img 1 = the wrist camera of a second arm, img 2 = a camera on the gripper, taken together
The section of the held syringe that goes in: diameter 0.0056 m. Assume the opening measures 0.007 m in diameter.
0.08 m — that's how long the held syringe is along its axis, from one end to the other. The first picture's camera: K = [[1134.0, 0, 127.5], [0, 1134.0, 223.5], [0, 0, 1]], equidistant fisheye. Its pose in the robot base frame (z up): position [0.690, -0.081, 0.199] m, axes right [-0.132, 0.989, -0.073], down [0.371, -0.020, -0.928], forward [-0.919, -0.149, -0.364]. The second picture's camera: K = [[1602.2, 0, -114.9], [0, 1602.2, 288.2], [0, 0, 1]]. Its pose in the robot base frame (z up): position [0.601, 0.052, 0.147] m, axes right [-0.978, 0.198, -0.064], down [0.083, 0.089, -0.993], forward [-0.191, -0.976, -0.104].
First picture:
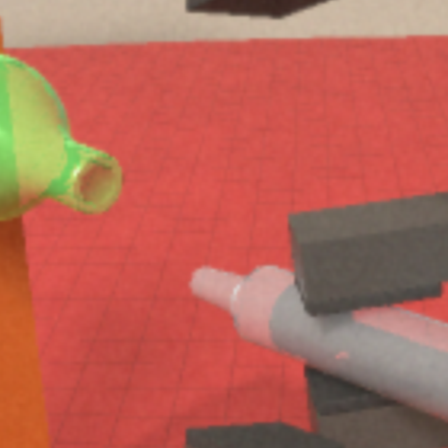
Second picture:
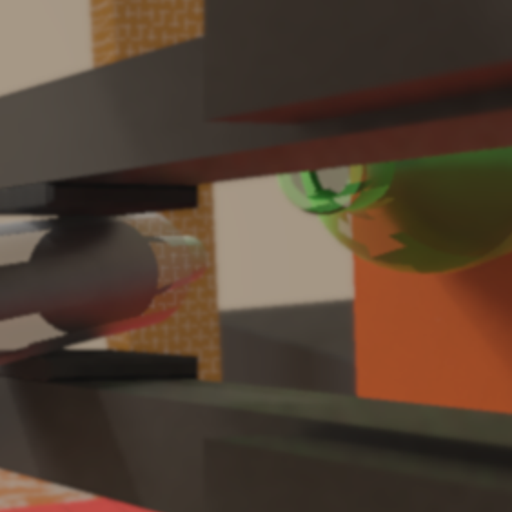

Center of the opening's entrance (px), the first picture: (98, 184)
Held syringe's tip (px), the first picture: (202, 282)
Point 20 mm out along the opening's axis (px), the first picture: (173, 215)
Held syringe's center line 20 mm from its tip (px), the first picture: (303, 319)
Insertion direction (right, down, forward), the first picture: [-0.58, -0.26, 0.77]
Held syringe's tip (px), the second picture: (186, 259)
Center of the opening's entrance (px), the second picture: (319, 169)
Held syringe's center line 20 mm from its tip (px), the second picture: (99, 275)
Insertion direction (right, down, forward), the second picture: [0.58, -0.12, 0.81]
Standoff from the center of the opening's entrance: 30 mm
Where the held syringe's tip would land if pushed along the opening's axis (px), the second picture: (298, 231)
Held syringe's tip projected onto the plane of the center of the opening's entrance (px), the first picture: (88, 228)

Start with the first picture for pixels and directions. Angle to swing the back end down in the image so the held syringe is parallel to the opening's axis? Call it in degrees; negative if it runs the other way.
3

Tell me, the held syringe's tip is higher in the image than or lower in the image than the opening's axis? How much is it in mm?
7 mm lower

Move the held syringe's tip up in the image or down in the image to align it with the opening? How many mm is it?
7 mm up

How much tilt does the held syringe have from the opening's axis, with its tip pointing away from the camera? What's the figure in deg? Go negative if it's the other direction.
-1
